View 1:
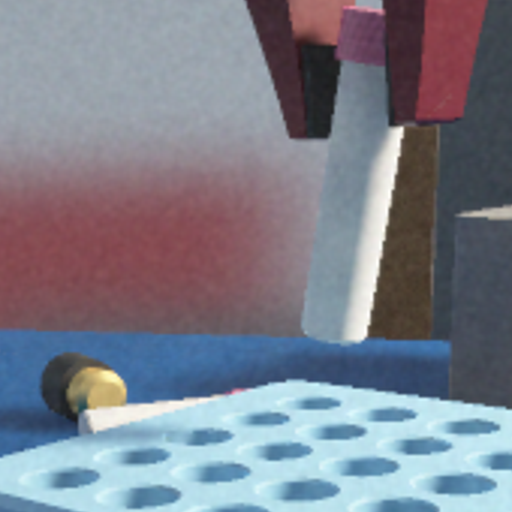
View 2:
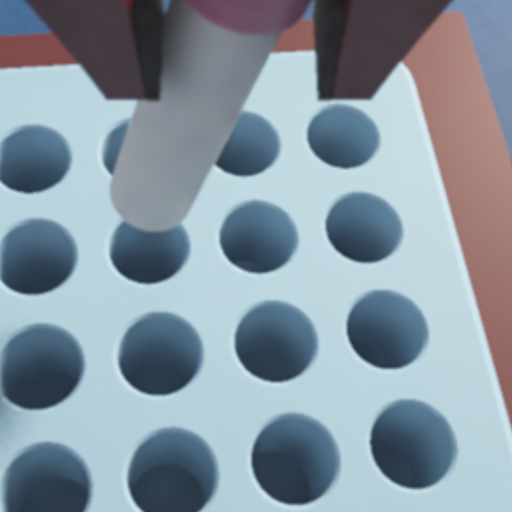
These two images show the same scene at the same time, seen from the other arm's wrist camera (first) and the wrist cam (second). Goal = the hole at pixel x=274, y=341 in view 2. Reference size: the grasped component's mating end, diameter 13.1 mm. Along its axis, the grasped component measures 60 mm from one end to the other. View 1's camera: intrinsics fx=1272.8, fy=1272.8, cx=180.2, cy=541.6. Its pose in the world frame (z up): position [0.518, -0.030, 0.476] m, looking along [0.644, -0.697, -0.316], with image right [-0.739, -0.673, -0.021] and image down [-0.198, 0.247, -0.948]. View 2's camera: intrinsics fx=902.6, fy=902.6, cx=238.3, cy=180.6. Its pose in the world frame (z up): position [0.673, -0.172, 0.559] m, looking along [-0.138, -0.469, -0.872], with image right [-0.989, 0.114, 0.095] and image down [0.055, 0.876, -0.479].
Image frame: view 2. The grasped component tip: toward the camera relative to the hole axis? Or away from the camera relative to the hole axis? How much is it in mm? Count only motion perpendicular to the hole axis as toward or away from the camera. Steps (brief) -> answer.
View 2: tip at (150, 196), hole at (274, 341)
View 1: tip at (332, 334), hole at (359, 465)
Let g be the gap along the axis, d the offset away from view 2's camera, and s the offset to the right in view 2
s ≈ -24.0 mm
In view 2 it looks 13.3 mm out along the axis: 0.35 g + 0.91 d + 0.21 s = 13.3
In view 1 it looks 26.0 mm out along the axis: 0.97 g + 0.17 d - 0.2 s = 26.0
Solving: g = 19.6 mm, d = 12.6 mm
=> away, 12.6 mm
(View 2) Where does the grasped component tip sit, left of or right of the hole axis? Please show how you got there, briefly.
Tip at (150, 196), hole at (274, 341)
Gap along the axis ≈ 19.8 mm
Pushed straight in, it lands at (149, 248)
Its miss has a component of 140.1 px left
Scale that way ≈ 5.83 px/mm
Offset = 140.1 / 5.83 = 24.0 mm
=> left
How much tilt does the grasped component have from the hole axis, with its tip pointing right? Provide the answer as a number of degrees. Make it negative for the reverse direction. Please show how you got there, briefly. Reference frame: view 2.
Tip at (150, 196)
30 mm back along its center line: (195, 88)
If it were straight, that would be at (152, 86)
The difference has a component of 42.0 px right
At about 7.87 px/mm, that's 42.0 / 7.87 = 5.3 mm
Its top leans asin(5.3 / 30) = 10° that way, so its tip points left
=> -10
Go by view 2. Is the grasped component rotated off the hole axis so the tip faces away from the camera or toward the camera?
toward
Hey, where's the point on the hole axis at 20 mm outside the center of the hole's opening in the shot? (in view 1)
(361, 358)
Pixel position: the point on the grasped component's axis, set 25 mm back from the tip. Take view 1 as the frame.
(353, 208)
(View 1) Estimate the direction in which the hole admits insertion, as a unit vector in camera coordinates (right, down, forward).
[0.02, 0.95, 0.32]
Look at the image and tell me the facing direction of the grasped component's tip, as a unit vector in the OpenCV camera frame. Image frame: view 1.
[-0.11, 0.89, 0.43]
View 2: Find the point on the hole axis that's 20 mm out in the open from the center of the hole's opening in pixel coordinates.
(292, 298)
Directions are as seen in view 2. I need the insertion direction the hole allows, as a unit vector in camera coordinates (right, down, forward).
[-0.09, 0.48, 0.87]
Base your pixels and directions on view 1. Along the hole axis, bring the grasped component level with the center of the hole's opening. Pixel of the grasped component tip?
(331, 431)
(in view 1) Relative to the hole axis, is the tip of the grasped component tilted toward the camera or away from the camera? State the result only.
away
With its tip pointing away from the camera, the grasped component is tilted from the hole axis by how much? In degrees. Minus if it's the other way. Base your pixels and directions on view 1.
7
